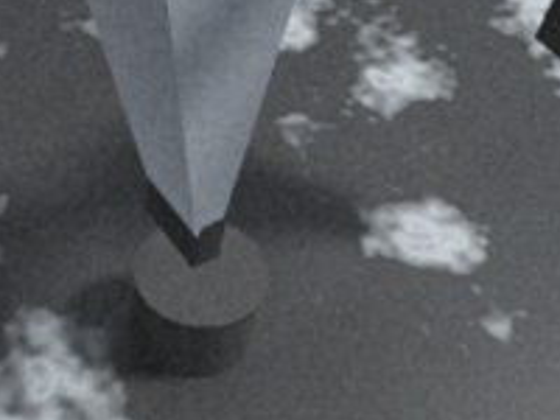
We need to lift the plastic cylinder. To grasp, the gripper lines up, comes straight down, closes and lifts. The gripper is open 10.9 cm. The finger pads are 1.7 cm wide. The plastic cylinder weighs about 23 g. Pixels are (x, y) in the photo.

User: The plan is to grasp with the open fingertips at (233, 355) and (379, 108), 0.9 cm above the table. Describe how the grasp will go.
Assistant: A finger hits the plastic cylinder on the way in.
